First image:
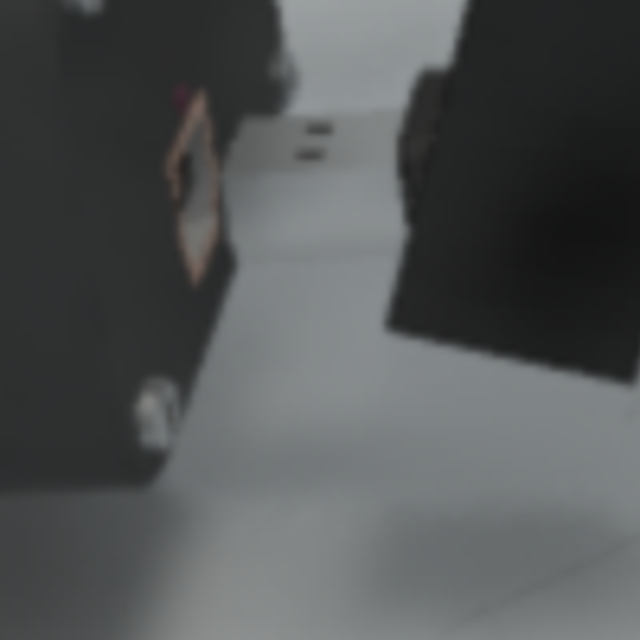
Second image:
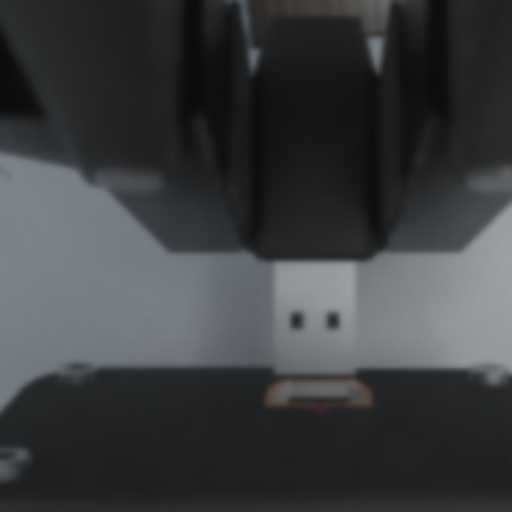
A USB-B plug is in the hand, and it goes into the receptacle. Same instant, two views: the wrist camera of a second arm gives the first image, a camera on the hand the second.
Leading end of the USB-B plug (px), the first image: (236, 196)
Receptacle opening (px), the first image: (195, 191)
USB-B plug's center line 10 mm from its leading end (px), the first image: (386, 186)
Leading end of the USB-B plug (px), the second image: (314, 366)
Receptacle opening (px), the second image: (318, 392)
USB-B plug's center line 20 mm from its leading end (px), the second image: (315, 174)
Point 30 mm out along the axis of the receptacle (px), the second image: (319, 101)
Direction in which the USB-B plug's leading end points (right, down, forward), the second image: [0.00, 0.99, 0.11]
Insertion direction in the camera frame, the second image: [0.00, 0.99, 0.11]
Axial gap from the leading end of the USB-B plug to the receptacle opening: 2.5 mm
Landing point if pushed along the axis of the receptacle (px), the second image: (314, 390)
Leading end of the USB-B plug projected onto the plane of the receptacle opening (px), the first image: (198, 198)

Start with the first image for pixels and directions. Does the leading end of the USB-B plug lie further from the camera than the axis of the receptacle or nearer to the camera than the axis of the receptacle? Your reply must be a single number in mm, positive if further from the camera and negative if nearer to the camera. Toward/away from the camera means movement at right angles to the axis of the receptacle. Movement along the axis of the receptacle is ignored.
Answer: 0.7

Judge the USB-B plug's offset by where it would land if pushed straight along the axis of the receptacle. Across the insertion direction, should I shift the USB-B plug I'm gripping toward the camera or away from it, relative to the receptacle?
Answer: I should shift it toward the camera.

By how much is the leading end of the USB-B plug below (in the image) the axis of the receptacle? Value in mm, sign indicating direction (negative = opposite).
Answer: 0.5
